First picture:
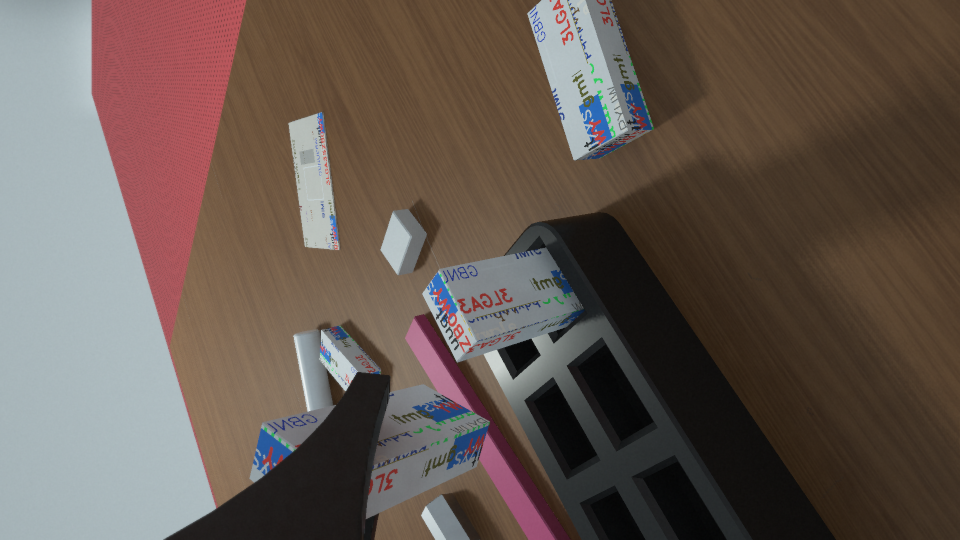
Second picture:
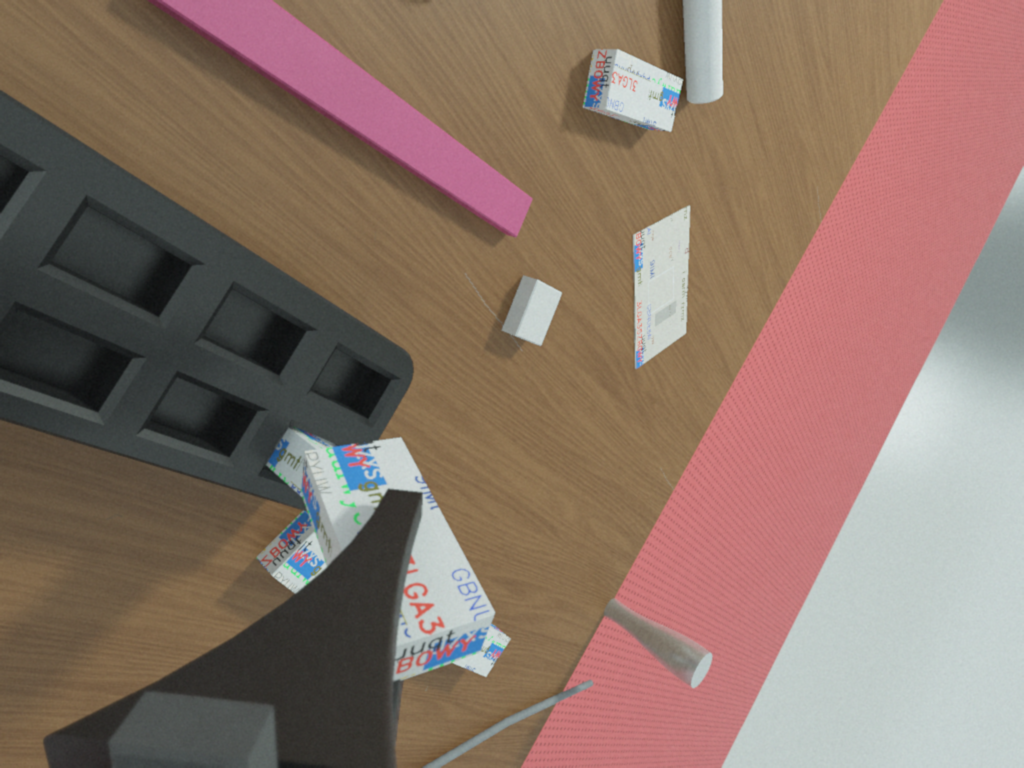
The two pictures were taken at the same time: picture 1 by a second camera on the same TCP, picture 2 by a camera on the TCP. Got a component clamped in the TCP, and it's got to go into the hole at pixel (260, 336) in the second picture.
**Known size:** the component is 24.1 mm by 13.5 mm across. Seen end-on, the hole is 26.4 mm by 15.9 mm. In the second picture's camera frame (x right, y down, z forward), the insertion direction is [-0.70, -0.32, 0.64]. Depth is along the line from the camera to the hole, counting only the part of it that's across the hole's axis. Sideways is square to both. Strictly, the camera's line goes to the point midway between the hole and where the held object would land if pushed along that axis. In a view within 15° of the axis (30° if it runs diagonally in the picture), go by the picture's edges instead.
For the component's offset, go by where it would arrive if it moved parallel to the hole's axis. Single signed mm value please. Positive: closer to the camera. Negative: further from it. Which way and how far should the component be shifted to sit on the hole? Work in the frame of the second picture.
14.1
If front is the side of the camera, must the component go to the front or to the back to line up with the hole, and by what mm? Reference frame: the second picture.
To the front, 14.1 mm.
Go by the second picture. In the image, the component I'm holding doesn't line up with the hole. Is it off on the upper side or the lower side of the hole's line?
lower
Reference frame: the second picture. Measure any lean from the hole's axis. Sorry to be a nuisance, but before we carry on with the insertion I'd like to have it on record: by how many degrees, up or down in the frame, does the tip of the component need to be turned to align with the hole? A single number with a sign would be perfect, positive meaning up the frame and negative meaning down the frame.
-20°
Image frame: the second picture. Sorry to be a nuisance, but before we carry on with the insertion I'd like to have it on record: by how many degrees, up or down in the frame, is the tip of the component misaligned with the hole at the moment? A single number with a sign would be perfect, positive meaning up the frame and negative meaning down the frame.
+20°
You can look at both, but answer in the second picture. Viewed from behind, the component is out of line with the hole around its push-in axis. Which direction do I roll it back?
Clockwise
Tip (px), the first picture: (449, 424)
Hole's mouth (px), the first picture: (560, 428)
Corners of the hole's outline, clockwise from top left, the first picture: (529, 403), (552, 384), (593, 456), (567, 472)
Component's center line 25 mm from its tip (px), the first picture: (388, 444)
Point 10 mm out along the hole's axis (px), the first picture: (539, 438)
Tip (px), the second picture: (351, 463)
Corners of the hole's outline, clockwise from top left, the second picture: (235, 290), (310, 333), (282, 378), (204, 340)
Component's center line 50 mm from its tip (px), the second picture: (425, 631)
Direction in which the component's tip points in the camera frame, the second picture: [-0.47, -0.58, 0.67]
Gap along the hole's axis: 47.9 mm
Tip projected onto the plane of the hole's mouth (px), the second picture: (265, 399)
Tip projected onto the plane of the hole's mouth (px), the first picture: (567, 377)
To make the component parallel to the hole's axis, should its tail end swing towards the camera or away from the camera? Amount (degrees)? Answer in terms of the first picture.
Away, 20 degrees
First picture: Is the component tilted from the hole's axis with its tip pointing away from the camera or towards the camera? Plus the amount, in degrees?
Away, 20 degrees
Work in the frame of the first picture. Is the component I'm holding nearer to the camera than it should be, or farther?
It's nearer than it should be.
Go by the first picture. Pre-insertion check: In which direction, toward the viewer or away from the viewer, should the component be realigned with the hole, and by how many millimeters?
Away from the viewer, 13.8 mm
